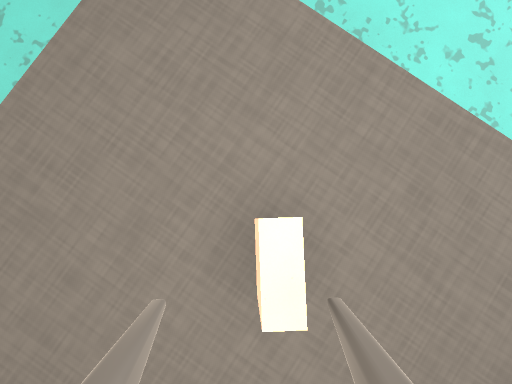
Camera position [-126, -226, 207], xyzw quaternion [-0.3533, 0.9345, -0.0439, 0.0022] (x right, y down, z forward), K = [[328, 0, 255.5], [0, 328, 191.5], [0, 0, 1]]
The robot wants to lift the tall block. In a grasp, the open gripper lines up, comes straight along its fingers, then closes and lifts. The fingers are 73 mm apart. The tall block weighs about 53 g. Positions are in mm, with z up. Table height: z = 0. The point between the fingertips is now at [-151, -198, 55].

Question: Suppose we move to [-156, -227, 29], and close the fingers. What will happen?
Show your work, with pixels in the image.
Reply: Open fingertips: [221, 254] and [357, 253]
Their height above the table: 29 mm
Way in: clear.
The fingers overlap it by 44 mm from their tips.
Width at the pads: 19 mm
Once gripped, the pads press on it head-on.
Weight: about 53 g
Center of mass: [275, 262]
The pads can hold that.
Answer: It's held firmly, and lifts cleanly.

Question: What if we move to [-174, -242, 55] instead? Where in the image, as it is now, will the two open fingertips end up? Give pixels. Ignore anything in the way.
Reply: [268, 262] and [425, 261]

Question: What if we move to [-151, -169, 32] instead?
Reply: [139, 334] and [280, 332]
